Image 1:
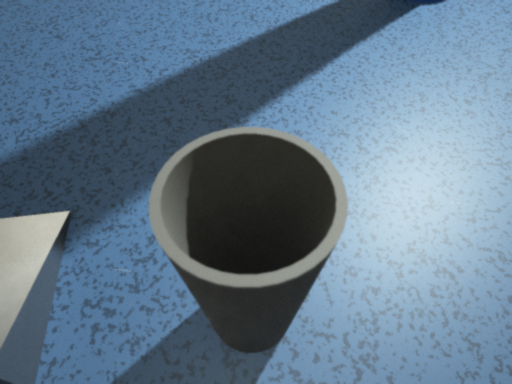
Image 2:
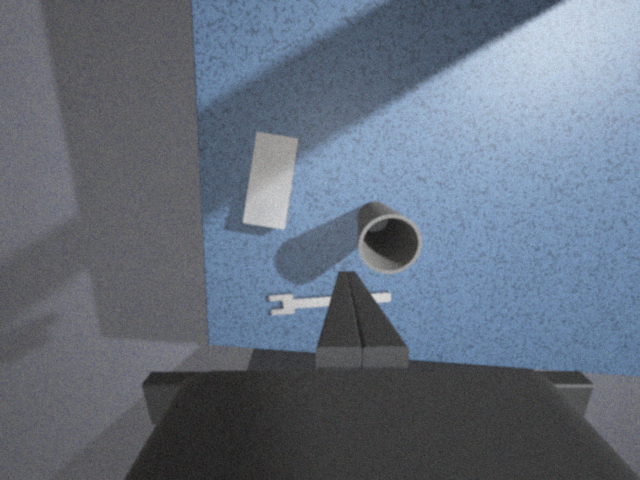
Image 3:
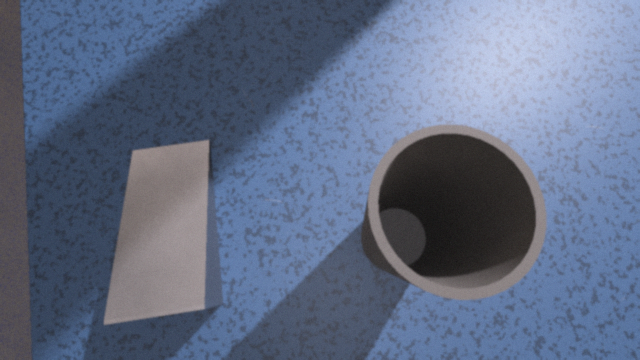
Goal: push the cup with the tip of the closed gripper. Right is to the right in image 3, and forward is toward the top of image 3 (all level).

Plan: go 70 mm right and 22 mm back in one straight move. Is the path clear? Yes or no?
Yes
